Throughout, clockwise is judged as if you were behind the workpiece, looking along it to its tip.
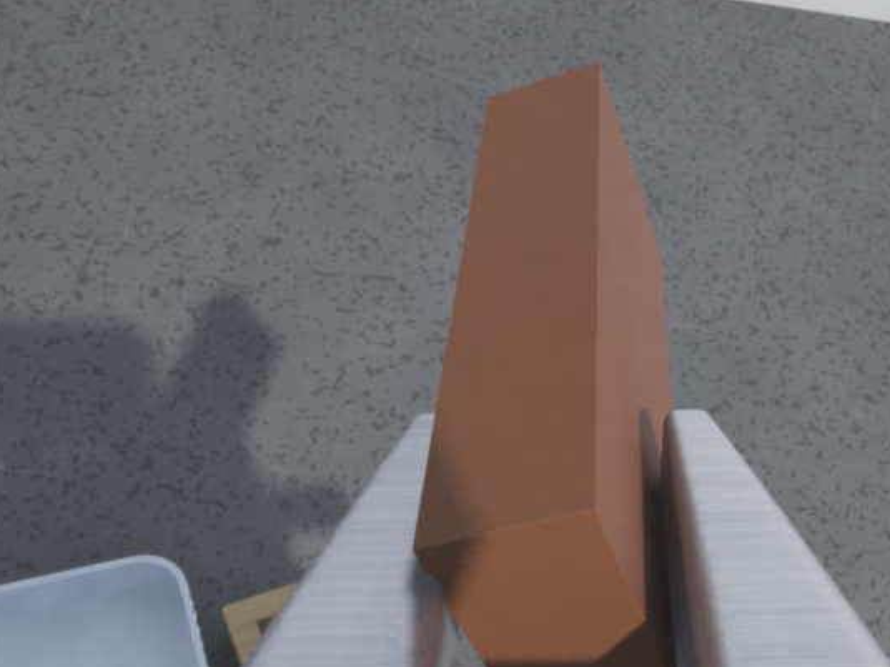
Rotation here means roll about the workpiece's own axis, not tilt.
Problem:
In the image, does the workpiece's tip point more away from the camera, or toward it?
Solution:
Away

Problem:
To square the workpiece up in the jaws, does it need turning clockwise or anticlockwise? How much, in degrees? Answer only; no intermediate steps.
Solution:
18.4° clockwise

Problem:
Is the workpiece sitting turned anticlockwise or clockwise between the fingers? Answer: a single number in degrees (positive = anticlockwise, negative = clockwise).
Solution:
18.4
